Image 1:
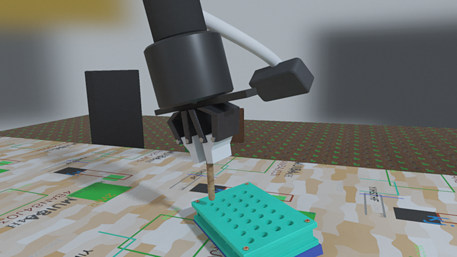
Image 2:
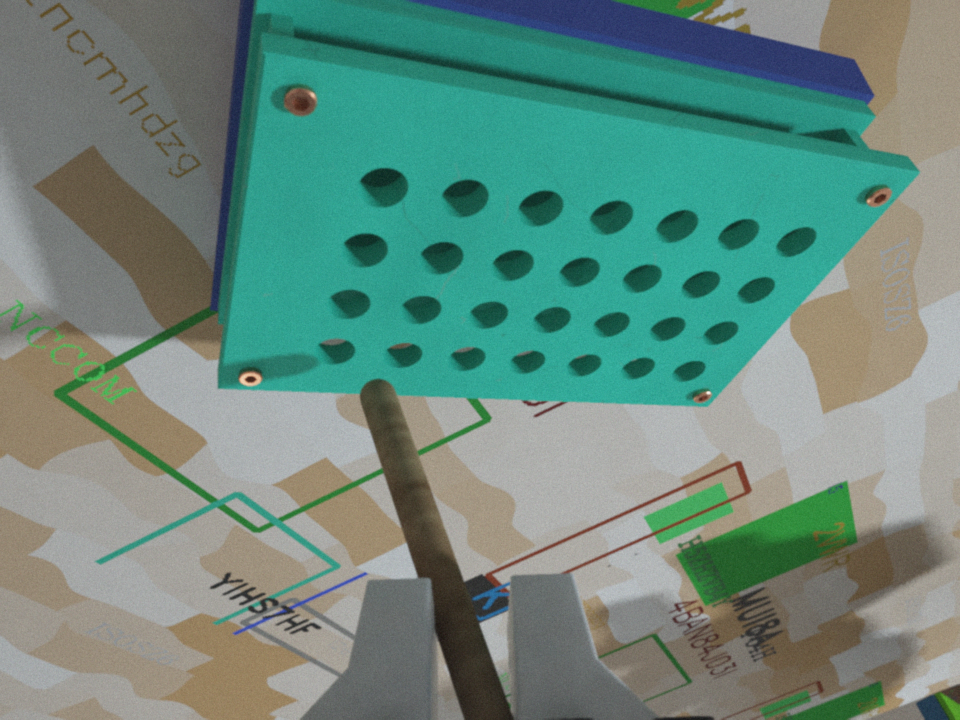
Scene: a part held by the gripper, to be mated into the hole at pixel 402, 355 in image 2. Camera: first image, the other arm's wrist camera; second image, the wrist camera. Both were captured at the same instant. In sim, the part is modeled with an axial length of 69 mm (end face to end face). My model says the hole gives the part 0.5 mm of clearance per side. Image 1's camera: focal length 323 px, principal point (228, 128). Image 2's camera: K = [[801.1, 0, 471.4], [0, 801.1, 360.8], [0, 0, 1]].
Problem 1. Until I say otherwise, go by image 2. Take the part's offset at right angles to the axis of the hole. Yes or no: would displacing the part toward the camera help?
No
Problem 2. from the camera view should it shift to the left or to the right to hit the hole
to the right
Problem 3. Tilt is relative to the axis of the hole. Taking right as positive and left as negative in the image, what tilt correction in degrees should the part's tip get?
9.1°
